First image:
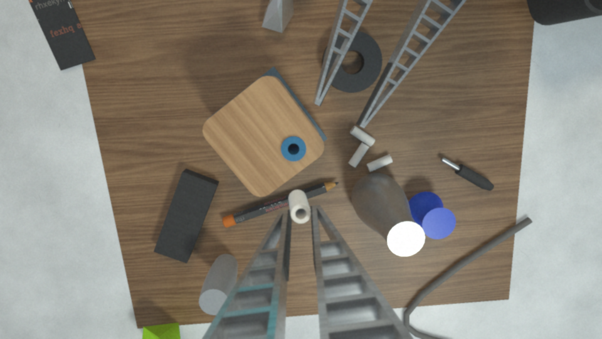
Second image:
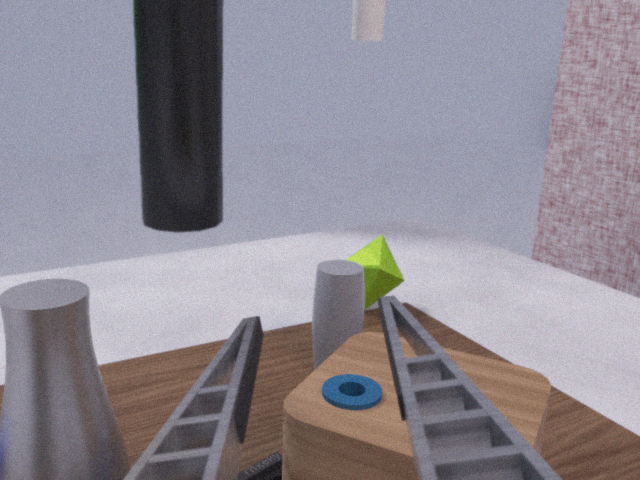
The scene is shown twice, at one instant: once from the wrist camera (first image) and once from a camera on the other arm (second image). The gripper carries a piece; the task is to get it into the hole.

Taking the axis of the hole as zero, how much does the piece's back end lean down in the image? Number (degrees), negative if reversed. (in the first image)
-4

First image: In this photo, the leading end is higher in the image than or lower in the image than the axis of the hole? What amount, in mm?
Lower, 2.0 mm
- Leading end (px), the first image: [297, 198]
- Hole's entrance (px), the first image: [293, 149]
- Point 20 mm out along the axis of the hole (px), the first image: [294, 155]
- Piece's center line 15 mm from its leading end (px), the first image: [299, 209]
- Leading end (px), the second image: [367, 39]
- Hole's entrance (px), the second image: [352, 388]
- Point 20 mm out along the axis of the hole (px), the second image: [356, 321]
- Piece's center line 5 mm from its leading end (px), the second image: [368, 16]
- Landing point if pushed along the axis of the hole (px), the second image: [347, 385]
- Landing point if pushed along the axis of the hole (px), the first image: [293, 152]

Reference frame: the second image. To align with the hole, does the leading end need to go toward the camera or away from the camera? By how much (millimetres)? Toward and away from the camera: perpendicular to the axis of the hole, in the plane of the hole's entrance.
Toward, 1.6 mm
